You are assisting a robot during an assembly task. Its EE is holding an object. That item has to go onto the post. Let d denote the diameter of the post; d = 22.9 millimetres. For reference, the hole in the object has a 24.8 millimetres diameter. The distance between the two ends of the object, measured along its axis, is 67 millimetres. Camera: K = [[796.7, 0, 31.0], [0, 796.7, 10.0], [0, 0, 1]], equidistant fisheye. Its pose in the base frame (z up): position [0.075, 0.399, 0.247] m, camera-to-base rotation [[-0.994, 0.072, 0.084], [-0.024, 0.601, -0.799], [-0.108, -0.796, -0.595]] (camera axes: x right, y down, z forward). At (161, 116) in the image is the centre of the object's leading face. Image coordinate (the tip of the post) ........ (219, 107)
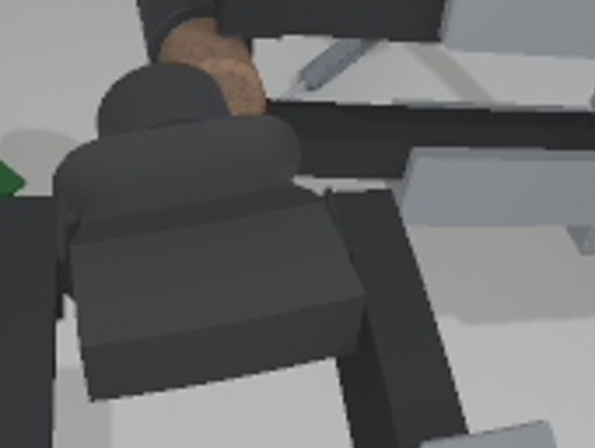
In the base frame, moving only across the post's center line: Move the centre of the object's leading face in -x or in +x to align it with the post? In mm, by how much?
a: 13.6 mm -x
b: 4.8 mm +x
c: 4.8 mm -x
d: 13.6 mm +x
a
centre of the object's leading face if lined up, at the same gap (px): (220, 112)

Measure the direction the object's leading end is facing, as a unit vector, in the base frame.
[0.07, -0.99, -0.15]
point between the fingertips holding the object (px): (192, 223)
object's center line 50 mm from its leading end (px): (206, 278)

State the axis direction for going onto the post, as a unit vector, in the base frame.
[0.00, -0.97, -0.25]
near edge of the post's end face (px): (210, 72)
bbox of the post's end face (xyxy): [178, 70, 258, 142]
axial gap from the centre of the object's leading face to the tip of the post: 2.2 mm
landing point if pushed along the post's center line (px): (160, 111)
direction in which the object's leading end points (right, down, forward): [-0.03, -0.47, 0.88]

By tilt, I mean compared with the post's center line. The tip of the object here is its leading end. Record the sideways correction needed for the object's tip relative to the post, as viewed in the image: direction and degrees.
Right, 2.8°
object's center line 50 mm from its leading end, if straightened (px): (187, 260)

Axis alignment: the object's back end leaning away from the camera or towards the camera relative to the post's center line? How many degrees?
away, 6.4°

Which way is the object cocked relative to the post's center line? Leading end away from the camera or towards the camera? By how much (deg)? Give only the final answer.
towards, 6.4°
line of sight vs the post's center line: 31.2°
